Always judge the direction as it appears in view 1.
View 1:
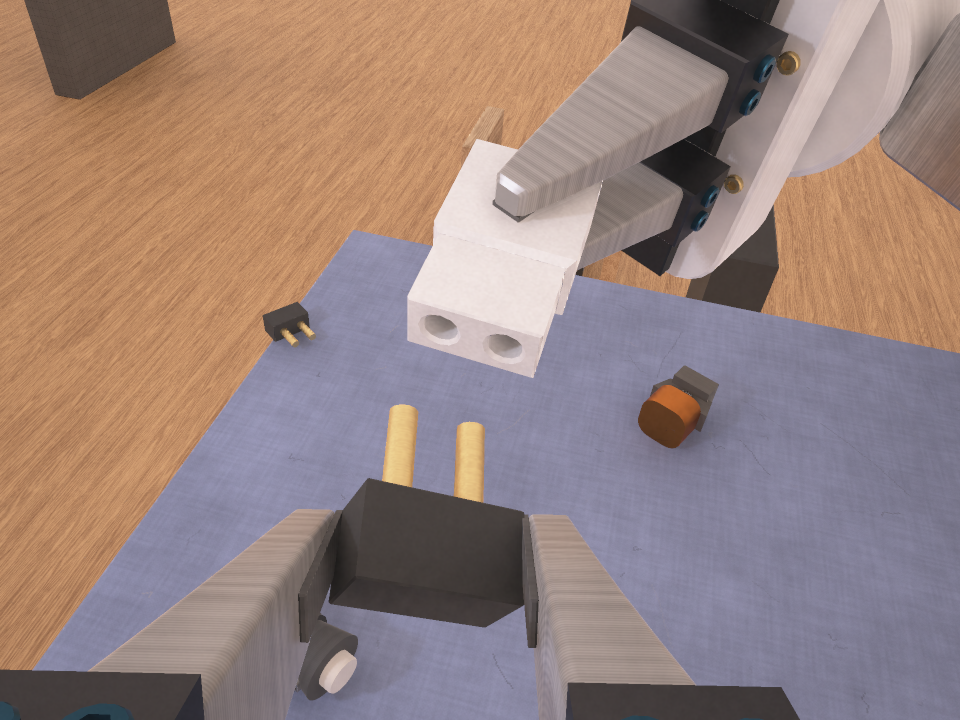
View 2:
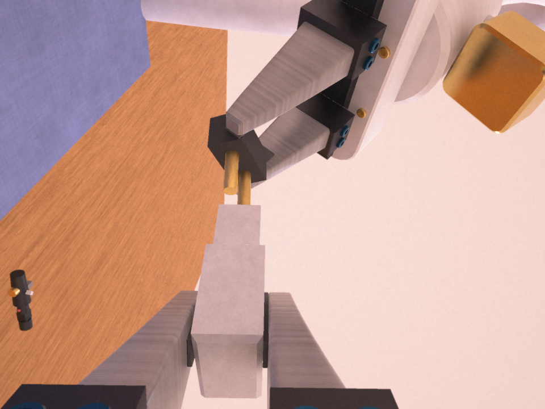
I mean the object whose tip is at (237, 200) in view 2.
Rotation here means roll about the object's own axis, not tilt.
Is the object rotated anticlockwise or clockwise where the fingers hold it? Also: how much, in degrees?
25 degrees clockwise
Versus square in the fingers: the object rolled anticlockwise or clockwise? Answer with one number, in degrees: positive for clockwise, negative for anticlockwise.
25
